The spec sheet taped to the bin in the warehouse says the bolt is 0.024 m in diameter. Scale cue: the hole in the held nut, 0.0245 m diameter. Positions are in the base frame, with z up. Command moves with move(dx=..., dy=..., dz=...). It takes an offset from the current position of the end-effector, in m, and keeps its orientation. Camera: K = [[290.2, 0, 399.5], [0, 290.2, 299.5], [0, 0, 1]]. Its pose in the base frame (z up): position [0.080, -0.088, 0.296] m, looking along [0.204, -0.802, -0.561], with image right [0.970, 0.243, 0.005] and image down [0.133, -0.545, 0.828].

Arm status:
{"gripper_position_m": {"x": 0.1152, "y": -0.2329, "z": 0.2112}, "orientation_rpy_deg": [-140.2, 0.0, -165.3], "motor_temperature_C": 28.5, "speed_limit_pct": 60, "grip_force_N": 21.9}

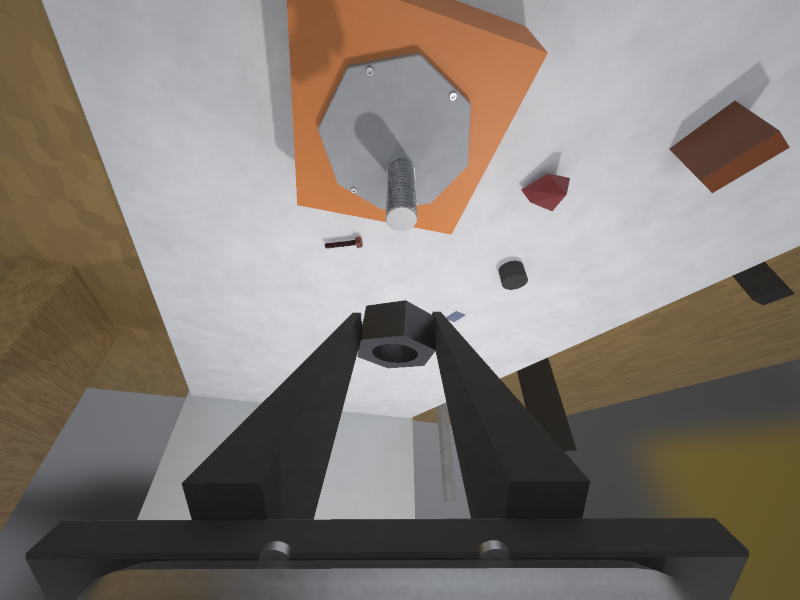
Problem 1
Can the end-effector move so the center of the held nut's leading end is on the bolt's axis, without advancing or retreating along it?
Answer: move(dx=0.0027, dy=0.0020, dz=0.0000)
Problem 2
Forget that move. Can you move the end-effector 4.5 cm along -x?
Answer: move(dx=-0.0450, dy=0.0000, dz=0.0000)
